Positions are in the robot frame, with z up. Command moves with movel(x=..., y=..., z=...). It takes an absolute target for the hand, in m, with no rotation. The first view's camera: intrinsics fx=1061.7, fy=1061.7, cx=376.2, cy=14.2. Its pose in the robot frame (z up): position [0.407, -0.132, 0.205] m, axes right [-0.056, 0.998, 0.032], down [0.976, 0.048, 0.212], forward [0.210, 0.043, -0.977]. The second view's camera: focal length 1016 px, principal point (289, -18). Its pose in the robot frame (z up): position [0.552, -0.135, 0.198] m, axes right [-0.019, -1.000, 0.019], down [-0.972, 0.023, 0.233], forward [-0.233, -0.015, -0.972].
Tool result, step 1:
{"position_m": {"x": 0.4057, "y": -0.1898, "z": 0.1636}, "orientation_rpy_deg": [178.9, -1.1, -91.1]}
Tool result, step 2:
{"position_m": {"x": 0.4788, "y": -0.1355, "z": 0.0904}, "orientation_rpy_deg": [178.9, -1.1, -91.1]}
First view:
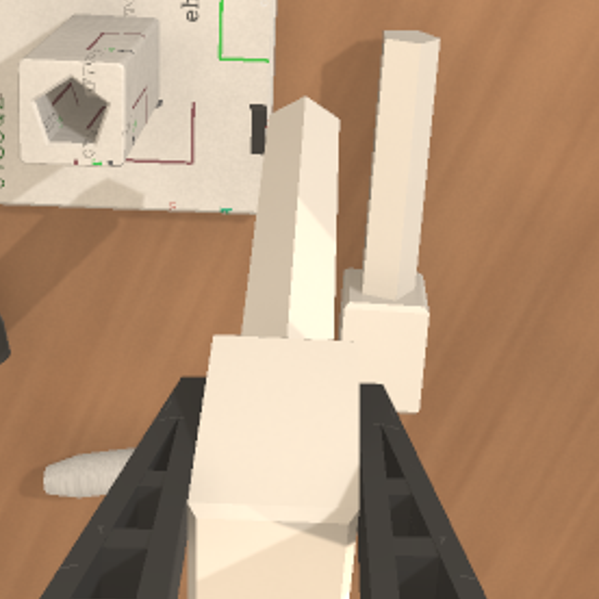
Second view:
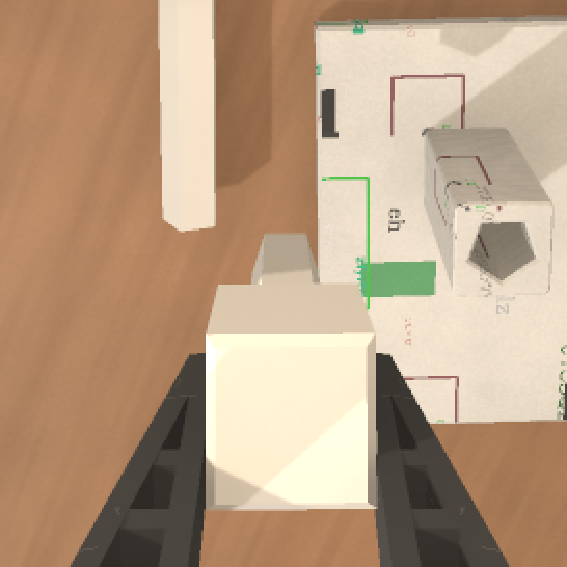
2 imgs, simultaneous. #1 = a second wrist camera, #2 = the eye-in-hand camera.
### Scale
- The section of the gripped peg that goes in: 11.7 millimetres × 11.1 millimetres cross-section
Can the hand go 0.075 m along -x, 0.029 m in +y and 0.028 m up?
movel(x=0.4038, y=-0.1065, z=0.1184)
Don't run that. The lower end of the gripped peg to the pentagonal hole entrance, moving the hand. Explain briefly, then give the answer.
Now at {"x": 0.4788, "y": -0.1355, "z": 0.0904}
Move by {"x": 0.0003, "y": -0.0389, "z": -0.0016}
x: 0.4788 + 0.0003 = 0.4791
y: -0.1355 - 0.0389 = -0.1744
z: 0.0904 - 0.0016 = 0.0888
Answer: movel(x=0.4791, y=-0.1744, z=0.0888)
